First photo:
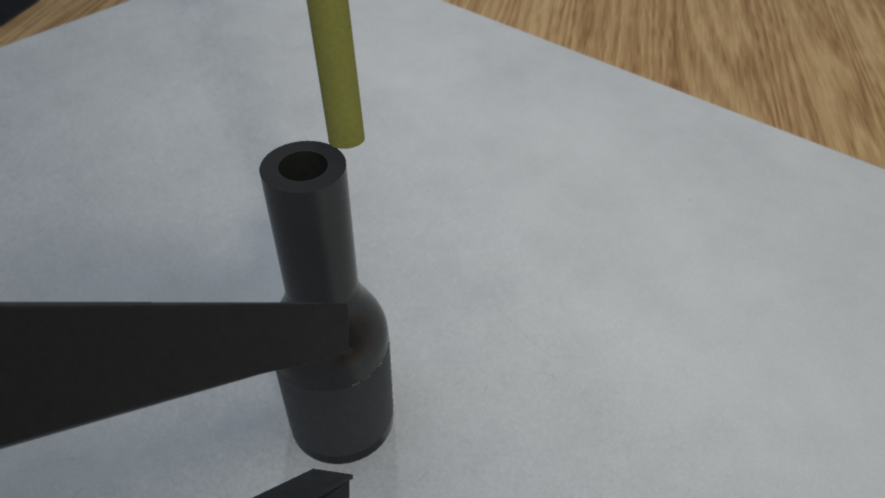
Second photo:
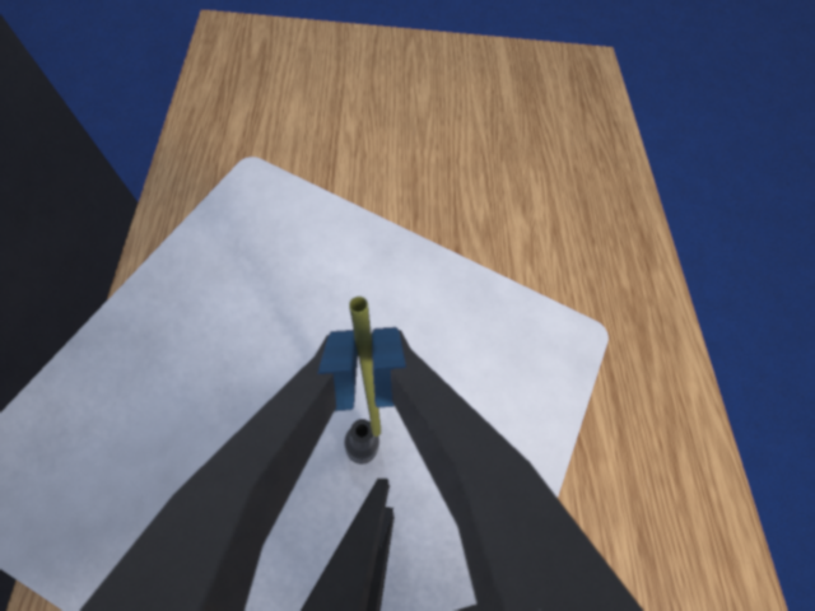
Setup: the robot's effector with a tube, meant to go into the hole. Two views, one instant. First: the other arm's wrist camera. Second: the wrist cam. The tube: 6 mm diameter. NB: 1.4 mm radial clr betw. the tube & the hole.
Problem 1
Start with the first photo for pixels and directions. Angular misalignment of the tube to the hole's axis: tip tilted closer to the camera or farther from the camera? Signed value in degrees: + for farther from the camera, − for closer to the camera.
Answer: -5
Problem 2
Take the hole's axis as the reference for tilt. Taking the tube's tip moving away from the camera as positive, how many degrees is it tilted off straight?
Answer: -5°
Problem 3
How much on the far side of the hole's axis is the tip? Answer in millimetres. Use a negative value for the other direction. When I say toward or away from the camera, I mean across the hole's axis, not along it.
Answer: -6
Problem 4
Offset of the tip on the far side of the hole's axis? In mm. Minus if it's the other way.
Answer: -6
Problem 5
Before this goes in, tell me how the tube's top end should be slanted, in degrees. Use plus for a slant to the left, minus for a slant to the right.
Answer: -2°
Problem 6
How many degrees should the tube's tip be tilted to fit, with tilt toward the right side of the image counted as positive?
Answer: -2°
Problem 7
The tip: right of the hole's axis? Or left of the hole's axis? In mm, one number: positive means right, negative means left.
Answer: +8
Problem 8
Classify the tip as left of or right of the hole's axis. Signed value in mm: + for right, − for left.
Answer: +8
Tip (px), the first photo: (346, 139)
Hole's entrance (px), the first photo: (303, 165)
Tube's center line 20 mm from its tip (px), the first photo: (330, 21)
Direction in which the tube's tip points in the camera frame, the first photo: [0.03, 0.77, 0.63]
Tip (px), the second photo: (376, 431)
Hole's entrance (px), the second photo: (361, 430)
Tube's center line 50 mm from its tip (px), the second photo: (373, 409)
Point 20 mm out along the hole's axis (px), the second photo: (361, 425)
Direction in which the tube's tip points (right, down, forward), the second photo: [-0.03, 0.49, 0.87]
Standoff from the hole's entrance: 9 mm
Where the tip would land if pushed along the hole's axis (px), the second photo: (376, 433)
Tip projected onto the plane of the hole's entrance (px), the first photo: (350, 180)
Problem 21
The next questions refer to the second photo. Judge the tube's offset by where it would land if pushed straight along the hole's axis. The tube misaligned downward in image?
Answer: Yes
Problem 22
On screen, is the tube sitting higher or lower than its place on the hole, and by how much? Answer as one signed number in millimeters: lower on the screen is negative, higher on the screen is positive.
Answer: -2 mm
